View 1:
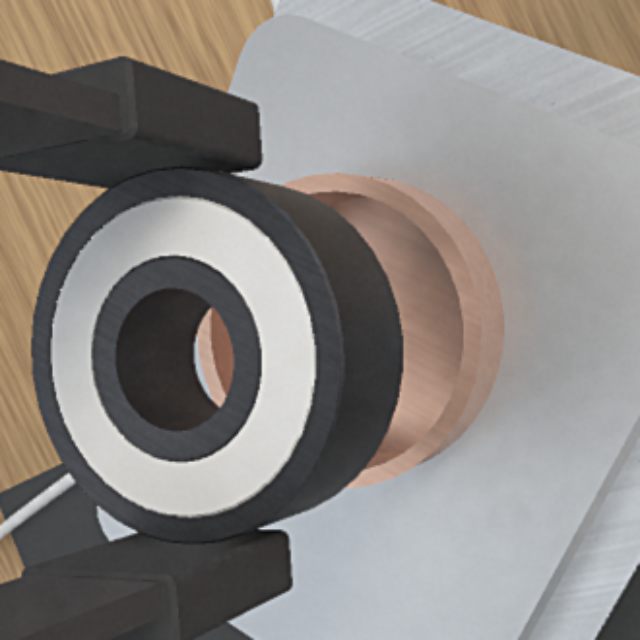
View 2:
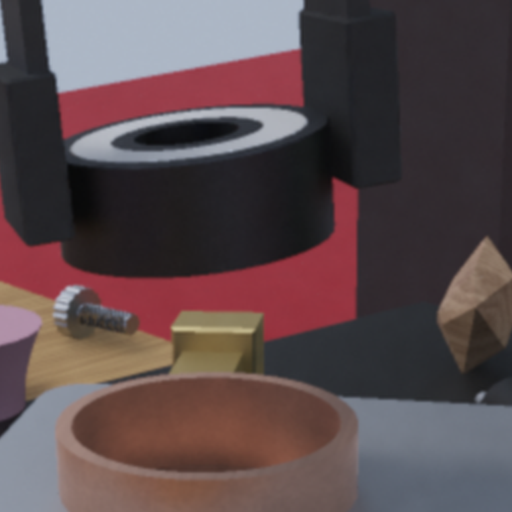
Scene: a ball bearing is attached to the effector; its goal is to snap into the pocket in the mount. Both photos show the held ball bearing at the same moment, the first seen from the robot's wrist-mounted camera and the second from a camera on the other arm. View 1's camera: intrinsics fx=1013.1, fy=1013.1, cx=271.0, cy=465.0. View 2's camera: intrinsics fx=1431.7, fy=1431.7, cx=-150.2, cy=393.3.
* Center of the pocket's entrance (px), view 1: (328, 335)
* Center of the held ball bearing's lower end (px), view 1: (247, 354)
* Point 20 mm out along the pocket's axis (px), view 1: (266, 347)
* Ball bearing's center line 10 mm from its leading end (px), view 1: (205, 358)
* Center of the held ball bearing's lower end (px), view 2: (195, 238)
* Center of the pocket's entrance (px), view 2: (203, 421)
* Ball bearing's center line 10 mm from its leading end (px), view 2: (189, 176)
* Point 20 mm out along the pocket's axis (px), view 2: (200, 304)
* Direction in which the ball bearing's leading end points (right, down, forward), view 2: [0.16, 0.93, 0.33]
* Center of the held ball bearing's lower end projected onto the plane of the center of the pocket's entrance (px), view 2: (199, 415)
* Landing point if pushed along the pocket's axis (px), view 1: (345, 335)
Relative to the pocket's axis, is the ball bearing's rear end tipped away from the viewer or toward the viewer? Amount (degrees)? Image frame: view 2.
1.1° toward
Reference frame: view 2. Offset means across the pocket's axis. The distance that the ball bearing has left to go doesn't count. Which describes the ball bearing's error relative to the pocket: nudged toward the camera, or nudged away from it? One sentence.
It's nudged away from the camera.
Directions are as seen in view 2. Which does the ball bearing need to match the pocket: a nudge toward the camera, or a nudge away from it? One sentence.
It needs a nudge toward the camera.
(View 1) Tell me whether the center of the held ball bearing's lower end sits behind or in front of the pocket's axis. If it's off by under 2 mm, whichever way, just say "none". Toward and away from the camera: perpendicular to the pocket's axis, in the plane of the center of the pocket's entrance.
In front
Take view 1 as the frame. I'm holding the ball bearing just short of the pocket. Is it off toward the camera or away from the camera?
It's off toward the camera.
